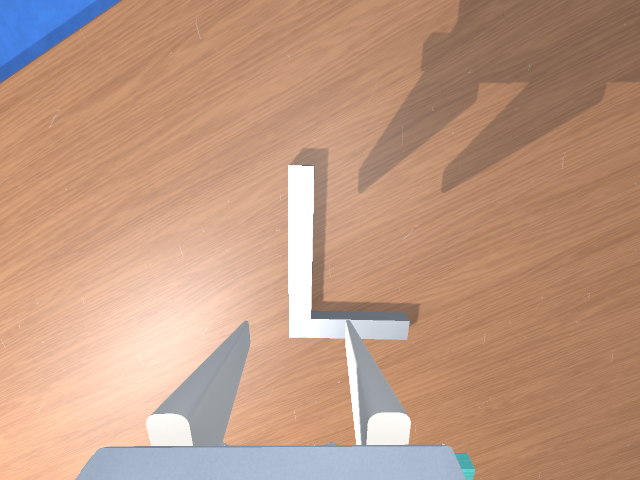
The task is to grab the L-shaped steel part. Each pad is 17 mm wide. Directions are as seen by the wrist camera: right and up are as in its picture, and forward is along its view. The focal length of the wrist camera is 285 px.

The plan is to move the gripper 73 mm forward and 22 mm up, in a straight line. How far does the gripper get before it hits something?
All the way

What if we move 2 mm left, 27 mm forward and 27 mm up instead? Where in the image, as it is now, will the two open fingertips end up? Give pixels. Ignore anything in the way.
(255, 282) and (338, 281)

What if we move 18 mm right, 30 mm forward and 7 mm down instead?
(285, 328) and (367, 328)

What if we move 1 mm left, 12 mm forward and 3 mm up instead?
(252, 322) and (342, 321)

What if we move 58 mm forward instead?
(267, 309) and (339, 308)

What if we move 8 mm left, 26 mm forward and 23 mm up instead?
(247, 287) and (330, 286)

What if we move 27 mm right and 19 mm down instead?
(293, 363) and (389, 362)

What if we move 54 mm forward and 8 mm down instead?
(266, 320) and (339, 320)

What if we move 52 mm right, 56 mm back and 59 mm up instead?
(342, 233) and (484, 232)
